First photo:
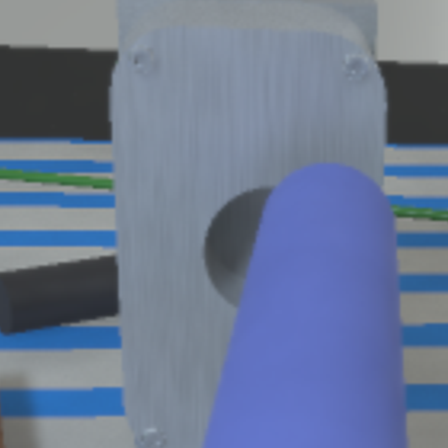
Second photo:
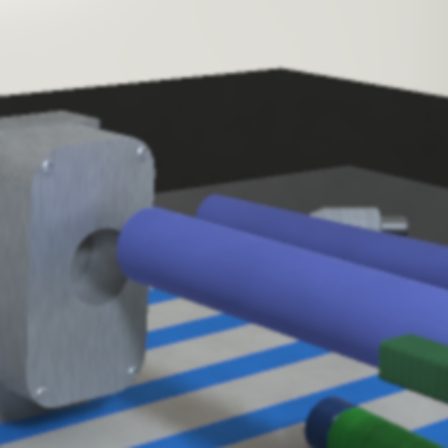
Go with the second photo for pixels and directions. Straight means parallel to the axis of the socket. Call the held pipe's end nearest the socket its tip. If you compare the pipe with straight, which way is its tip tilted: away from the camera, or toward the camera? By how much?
Away from the camera, 5 degrees

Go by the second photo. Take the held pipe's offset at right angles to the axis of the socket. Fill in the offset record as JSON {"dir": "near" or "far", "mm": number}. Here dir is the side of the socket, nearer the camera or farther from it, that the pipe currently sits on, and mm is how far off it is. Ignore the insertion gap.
{"dir": "far", "mm": 6}

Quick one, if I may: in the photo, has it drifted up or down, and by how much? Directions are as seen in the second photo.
Up, 11 mm

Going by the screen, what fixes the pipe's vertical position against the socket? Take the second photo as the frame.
Bring it lower

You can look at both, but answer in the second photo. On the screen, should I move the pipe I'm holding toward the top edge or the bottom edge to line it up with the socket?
bottom
